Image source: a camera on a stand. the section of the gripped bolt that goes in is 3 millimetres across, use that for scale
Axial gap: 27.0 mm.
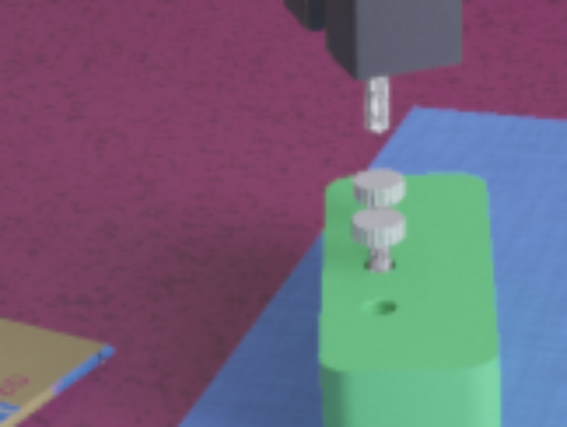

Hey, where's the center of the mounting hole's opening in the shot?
(379, 307)

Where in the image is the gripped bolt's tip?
(376, 126)

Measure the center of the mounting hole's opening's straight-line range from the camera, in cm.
39.3 cm

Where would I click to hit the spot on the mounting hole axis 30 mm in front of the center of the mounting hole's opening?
(370, 102)

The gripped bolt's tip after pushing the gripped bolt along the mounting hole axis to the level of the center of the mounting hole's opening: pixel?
(384, 310)

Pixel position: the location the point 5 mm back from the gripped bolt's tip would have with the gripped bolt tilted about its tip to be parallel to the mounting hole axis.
(374, 90)

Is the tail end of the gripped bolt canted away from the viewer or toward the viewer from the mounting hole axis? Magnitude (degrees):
Can't tell exactly from this view: probably between 26° toward and 7° away. A closer look or another angle would help.

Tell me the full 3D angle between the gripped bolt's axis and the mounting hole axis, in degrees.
9
